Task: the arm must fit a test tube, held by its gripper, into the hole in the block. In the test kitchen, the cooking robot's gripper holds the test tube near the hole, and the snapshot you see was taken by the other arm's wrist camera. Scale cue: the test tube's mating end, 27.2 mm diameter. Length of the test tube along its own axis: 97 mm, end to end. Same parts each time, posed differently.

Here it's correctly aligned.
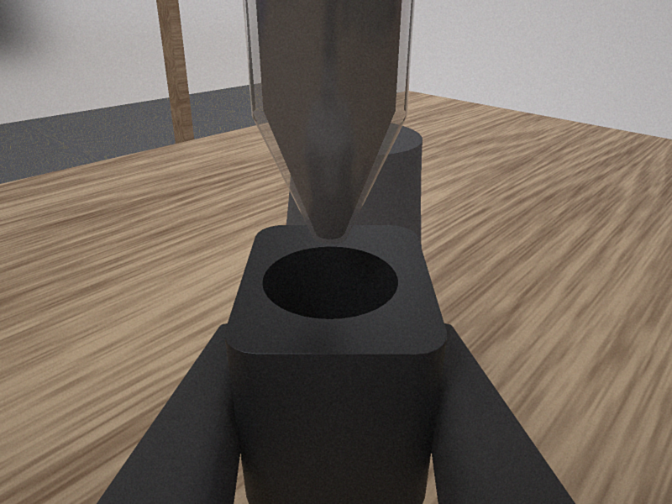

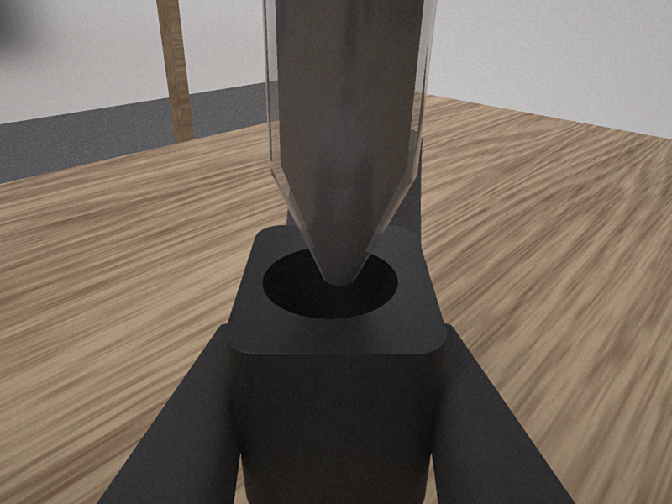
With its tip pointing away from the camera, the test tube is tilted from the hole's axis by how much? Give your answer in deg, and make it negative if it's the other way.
2
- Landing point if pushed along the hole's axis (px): [339, 277]

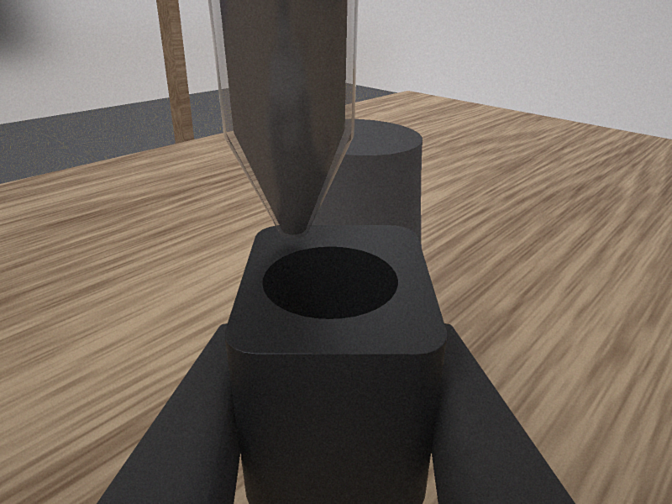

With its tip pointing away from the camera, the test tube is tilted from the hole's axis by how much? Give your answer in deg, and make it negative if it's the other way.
4
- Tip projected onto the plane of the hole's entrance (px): [294, 241]

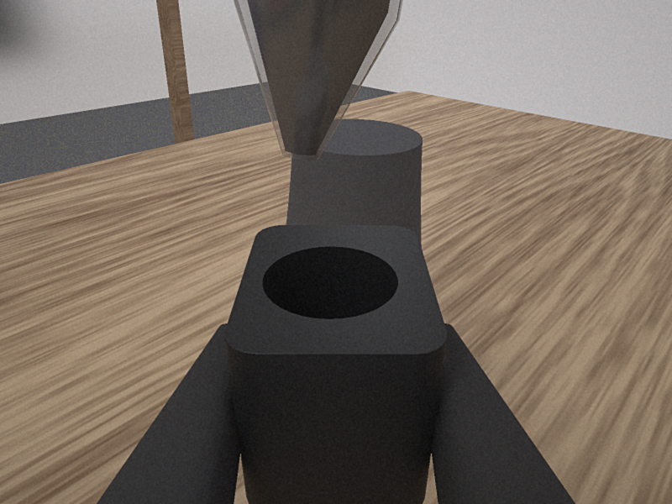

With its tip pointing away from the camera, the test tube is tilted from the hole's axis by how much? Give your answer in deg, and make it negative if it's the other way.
-3
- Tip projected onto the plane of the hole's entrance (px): [304, 280]

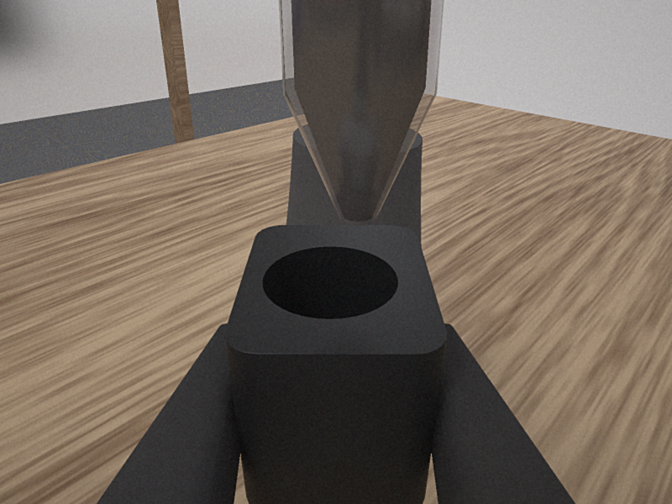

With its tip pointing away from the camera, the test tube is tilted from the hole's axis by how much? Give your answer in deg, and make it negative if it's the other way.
-4
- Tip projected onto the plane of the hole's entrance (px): [356, 276]

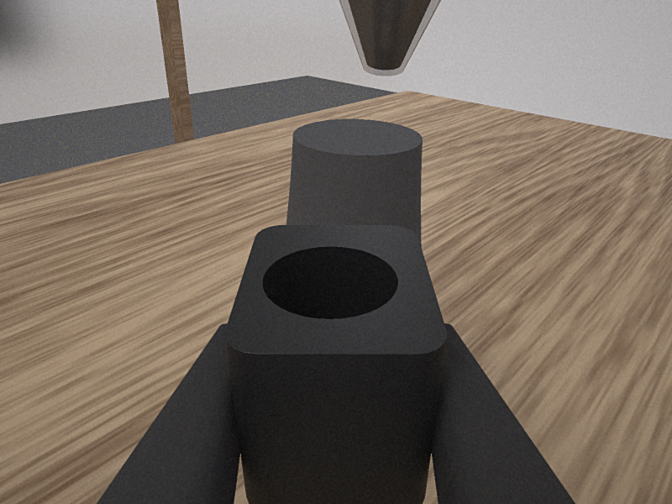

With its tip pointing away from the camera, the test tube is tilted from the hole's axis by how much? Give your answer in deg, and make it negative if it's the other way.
10
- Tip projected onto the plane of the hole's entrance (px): [374, 278]
